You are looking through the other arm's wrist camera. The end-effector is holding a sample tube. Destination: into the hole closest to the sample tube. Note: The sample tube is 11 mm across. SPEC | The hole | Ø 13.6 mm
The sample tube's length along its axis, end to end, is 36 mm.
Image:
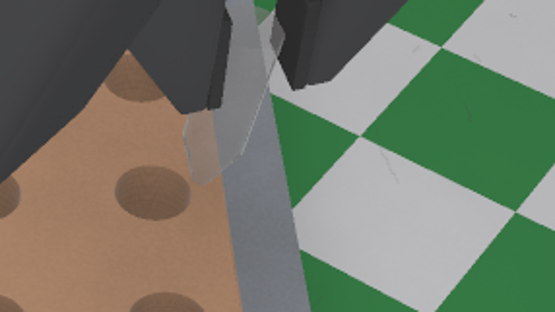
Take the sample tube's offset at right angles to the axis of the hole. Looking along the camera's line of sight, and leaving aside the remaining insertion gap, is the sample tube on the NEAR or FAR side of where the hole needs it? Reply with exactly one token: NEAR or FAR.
FAR
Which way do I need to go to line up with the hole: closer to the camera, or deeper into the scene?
Closer to the camera.
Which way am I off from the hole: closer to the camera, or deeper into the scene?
Deeper into the scene.
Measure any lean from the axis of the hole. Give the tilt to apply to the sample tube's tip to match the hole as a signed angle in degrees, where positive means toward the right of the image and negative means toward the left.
+8°
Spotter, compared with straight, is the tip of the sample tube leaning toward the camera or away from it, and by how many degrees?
Toward the camera, 2°
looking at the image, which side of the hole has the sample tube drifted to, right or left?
right
